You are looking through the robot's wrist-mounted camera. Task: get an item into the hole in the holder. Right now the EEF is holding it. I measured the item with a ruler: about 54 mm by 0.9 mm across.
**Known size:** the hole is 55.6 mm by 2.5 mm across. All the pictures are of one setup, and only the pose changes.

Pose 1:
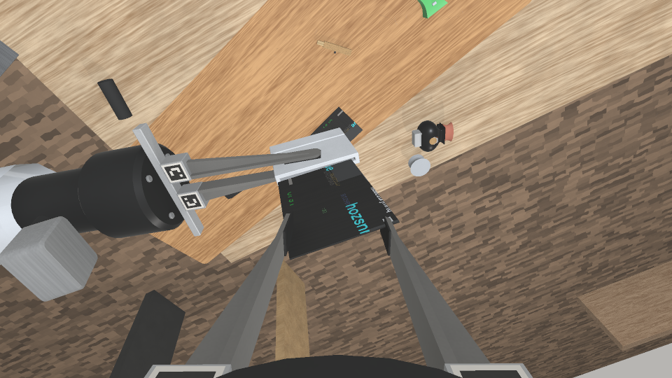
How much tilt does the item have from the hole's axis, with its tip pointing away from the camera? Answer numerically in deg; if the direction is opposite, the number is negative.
6

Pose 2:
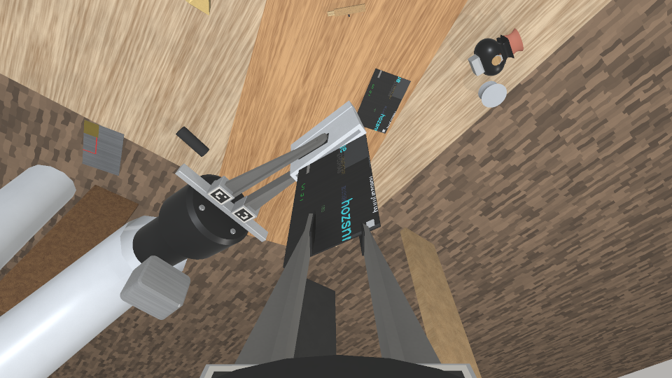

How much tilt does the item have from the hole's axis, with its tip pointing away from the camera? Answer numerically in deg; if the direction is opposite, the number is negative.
-4

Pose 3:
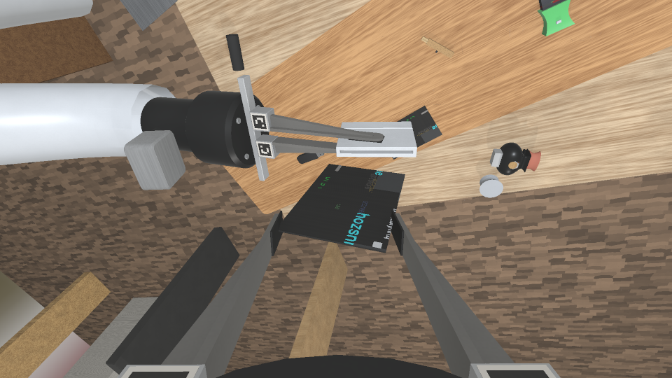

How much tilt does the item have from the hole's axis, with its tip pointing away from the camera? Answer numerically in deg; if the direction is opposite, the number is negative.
7

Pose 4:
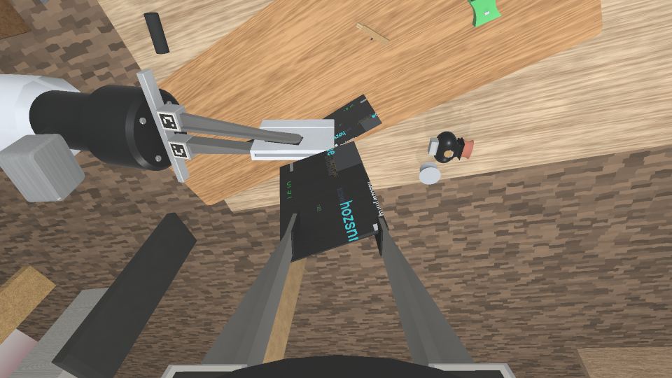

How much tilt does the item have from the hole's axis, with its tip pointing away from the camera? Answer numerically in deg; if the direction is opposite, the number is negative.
2

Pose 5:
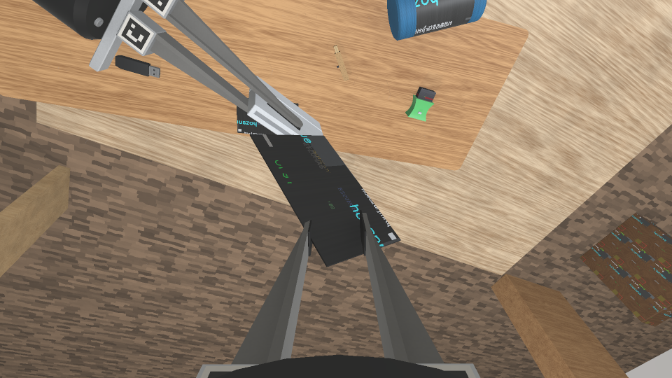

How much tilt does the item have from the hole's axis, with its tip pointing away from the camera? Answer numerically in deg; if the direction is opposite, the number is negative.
-19

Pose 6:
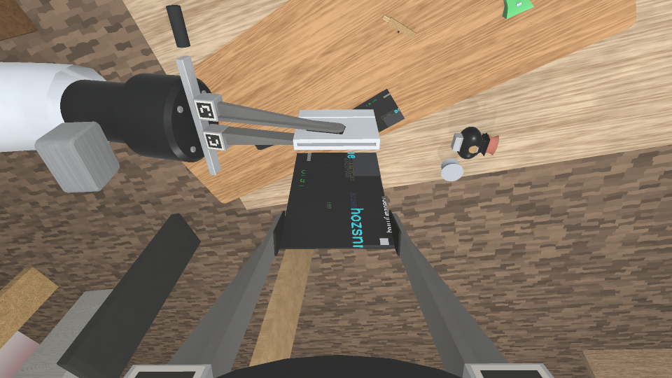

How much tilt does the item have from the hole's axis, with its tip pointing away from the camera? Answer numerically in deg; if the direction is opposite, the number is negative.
0

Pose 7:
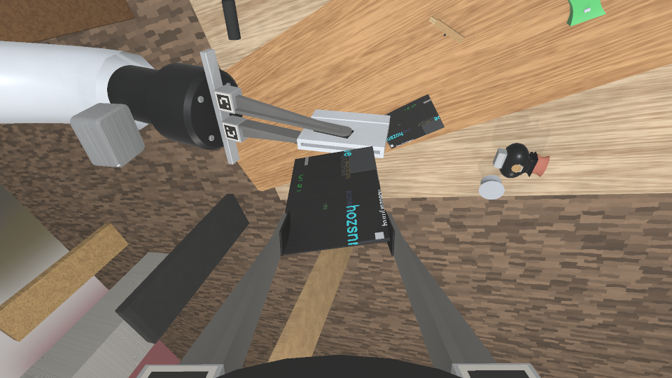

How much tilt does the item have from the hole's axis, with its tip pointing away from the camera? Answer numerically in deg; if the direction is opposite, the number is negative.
4

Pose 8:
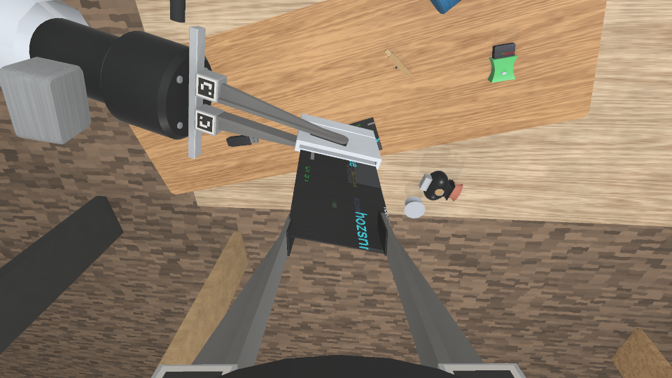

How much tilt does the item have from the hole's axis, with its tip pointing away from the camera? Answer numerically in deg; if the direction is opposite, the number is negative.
0
